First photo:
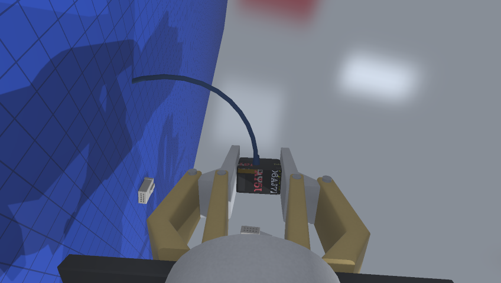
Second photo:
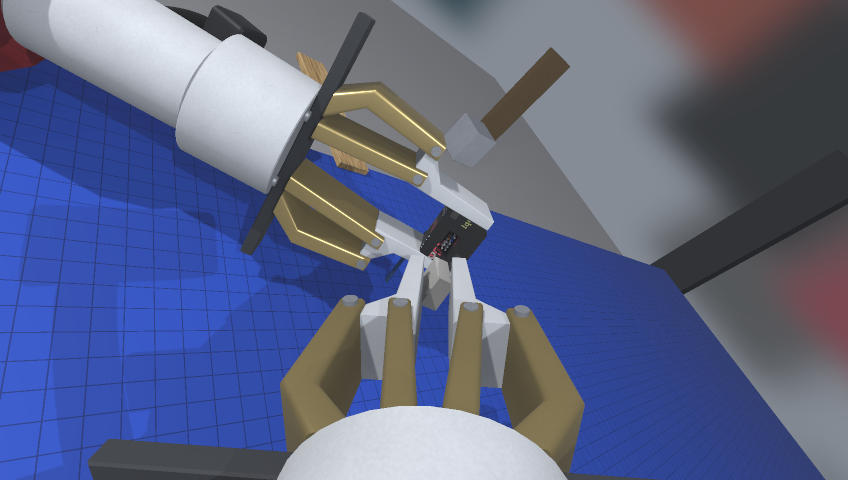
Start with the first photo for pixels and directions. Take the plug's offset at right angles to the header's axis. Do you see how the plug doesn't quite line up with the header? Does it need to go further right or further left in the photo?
It needs to go further right.
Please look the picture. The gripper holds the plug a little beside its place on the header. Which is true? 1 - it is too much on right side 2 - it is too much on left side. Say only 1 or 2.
2
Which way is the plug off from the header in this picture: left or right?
left
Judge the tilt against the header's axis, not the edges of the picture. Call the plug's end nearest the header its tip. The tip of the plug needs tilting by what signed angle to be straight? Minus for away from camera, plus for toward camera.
-11.6°
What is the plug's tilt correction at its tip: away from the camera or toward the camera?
The tip needs 11.6° away from the camera.
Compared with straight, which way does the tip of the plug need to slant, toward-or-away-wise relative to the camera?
Away from the camera
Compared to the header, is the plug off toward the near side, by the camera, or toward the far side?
Toward the near side, 4.3 mm.
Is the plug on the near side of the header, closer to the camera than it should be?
Yes
